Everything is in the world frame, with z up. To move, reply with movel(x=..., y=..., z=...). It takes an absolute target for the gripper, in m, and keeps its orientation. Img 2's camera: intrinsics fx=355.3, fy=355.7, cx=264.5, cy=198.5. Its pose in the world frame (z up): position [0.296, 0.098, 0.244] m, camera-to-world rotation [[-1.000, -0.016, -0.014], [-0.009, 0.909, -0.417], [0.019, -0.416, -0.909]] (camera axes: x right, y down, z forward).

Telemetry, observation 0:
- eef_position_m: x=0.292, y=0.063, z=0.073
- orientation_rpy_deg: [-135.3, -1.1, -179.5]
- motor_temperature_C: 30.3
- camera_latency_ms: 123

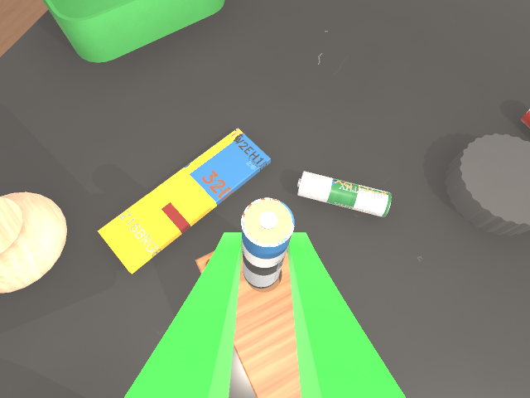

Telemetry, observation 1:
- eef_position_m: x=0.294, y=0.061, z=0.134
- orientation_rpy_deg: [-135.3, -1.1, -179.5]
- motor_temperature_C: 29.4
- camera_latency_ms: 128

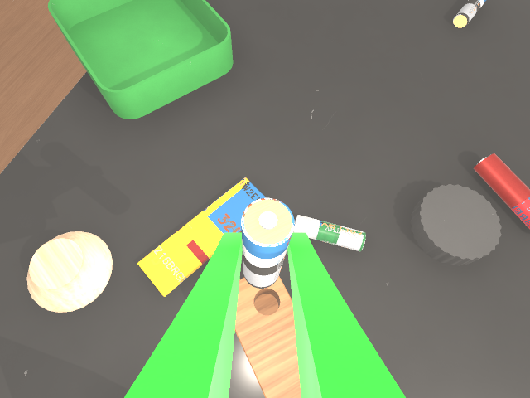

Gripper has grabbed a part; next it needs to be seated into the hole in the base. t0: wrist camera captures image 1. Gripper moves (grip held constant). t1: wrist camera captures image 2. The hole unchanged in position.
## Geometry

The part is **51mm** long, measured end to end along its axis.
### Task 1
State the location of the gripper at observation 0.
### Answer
x=0.292, y=0.063, z=0.073

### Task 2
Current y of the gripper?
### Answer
0.061 m

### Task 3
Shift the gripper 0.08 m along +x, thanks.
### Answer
movel(x=0.374, y=0.061, z=0.134)
